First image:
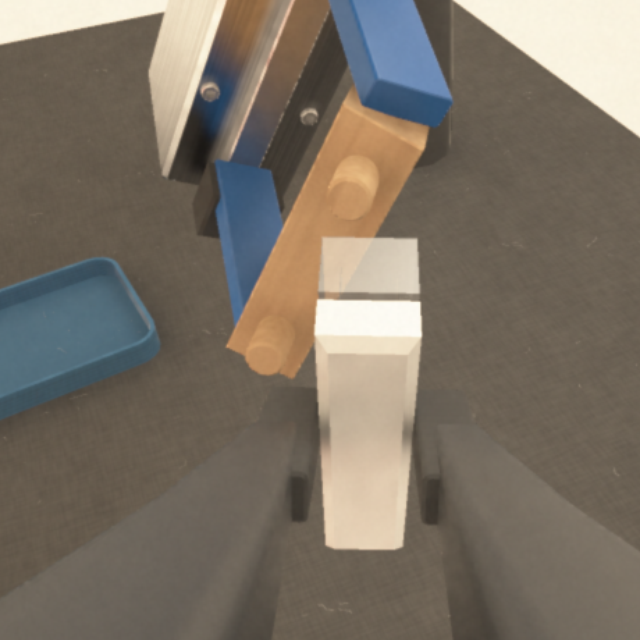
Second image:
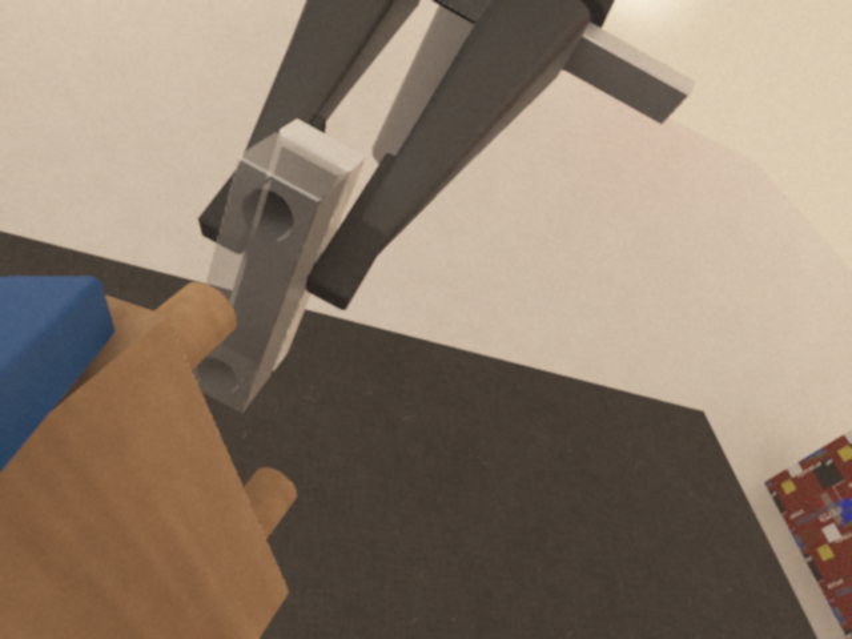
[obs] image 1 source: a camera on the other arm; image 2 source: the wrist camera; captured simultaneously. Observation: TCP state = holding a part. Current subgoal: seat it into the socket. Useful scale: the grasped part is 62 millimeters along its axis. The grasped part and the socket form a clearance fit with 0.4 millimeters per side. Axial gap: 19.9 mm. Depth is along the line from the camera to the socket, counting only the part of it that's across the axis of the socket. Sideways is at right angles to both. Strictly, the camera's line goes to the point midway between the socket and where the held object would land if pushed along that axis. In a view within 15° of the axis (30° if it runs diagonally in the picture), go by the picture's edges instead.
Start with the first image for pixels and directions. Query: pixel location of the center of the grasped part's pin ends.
(303, 286)
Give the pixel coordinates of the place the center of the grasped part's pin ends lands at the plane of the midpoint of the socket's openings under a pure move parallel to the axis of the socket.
(296, 358)
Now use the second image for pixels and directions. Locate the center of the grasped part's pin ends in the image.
(250, 405)
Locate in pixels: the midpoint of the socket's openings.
(239, 304)
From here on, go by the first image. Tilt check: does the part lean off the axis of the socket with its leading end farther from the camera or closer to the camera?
closer
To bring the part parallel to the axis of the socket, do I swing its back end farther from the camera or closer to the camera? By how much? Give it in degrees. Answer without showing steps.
11° closer
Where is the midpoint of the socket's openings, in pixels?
(367, 361)
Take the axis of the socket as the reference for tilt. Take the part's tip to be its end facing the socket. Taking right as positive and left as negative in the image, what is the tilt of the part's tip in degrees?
-8°
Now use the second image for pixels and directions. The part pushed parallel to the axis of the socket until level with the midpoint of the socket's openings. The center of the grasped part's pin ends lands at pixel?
(302, 336)
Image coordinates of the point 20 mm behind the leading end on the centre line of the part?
(158, 508)
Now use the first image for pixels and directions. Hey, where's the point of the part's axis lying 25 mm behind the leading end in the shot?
(325, 233)
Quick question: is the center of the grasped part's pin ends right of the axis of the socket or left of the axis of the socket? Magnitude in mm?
13.1 mm left
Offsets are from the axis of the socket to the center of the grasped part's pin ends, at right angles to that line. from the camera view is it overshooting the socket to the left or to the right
to the left
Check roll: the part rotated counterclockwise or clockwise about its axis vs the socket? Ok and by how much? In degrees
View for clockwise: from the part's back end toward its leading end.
25° counterclockwise
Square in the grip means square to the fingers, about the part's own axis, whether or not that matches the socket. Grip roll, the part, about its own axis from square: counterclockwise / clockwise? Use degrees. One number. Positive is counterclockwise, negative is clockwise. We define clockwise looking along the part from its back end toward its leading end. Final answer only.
-1
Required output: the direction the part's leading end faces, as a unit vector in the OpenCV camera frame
[-0.14, 0.61, -0.78]
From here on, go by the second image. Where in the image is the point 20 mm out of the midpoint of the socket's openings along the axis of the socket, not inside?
(176, 369)
